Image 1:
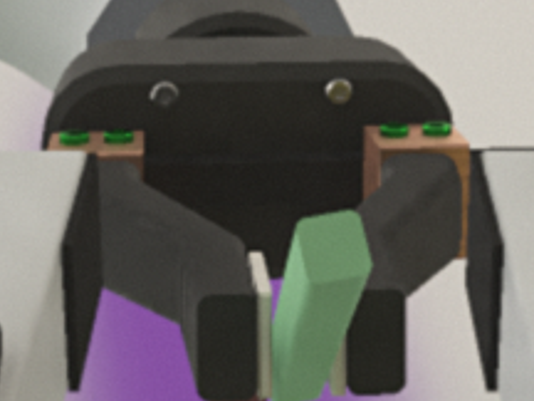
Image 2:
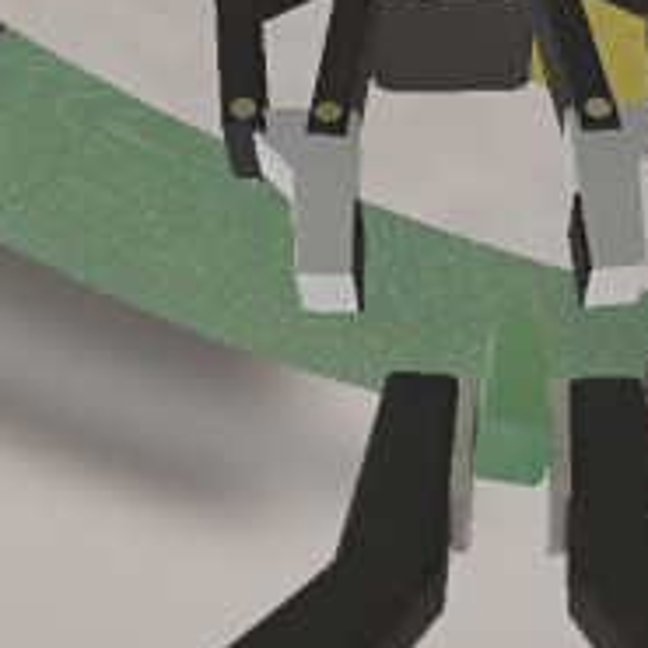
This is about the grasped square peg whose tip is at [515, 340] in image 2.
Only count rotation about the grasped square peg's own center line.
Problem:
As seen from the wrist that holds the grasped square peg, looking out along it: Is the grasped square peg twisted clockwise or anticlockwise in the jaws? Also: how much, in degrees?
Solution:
clockwise, 9 degrees
